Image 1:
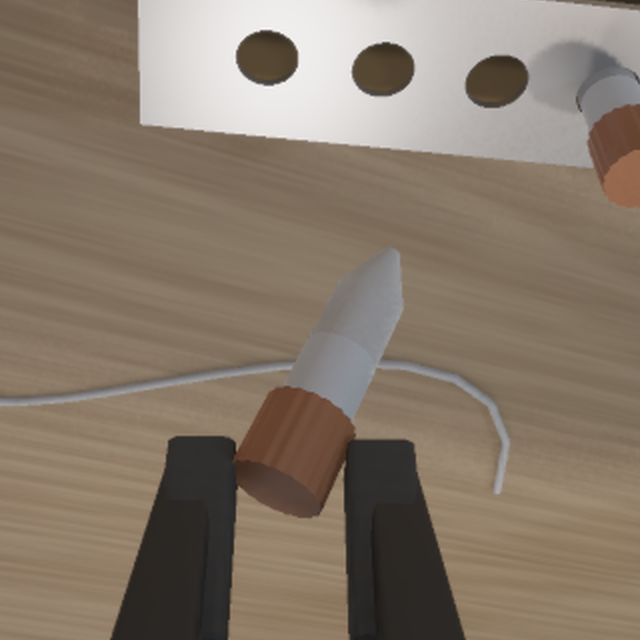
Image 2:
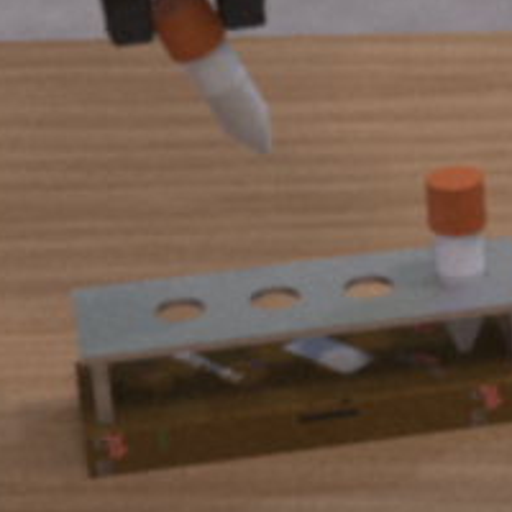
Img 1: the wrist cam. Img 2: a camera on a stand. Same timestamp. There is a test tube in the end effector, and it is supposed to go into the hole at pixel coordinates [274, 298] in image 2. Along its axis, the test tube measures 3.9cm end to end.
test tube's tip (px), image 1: (391, 253)
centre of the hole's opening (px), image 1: (383, 70)
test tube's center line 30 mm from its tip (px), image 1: (305, 426)
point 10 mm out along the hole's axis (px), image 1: (387, 106)
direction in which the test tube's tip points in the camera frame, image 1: [0.42, -0.72, 0.56]
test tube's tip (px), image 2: (265, 152)
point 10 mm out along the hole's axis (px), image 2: (270, 253)
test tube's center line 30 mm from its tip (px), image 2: (194, 36)
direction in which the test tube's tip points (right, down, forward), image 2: [0.36, 0.71, 0.60]
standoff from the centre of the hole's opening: 35.3 mm
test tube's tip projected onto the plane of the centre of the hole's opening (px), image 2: (280, 313)
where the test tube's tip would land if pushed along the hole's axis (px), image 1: (377, 106)

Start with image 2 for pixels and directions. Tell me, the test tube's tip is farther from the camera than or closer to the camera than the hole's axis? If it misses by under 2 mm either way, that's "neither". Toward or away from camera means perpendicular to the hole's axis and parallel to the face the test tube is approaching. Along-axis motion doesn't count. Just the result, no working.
closer

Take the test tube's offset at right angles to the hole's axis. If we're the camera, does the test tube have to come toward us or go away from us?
away from us

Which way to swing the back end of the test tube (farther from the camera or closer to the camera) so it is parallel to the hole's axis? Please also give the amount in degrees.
farther, 10°

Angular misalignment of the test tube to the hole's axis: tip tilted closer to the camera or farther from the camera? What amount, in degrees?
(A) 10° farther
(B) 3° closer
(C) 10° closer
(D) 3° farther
A
